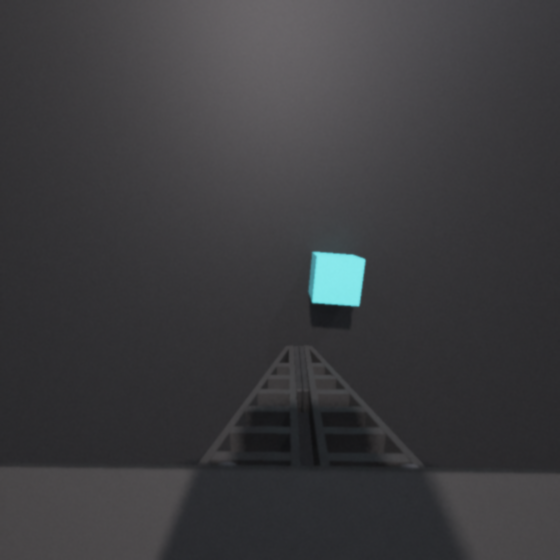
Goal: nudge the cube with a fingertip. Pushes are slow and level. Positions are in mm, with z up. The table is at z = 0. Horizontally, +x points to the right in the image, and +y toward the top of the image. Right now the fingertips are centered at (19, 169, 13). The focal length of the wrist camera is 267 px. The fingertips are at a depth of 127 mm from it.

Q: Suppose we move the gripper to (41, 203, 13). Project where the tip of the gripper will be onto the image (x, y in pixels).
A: (350, 285)

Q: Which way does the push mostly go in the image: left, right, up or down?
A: up

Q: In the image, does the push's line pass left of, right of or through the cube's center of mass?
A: Right of it

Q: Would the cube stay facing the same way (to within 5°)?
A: No.

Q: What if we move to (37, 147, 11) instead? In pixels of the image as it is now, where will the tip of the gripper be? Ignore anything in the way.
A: (334, 396)
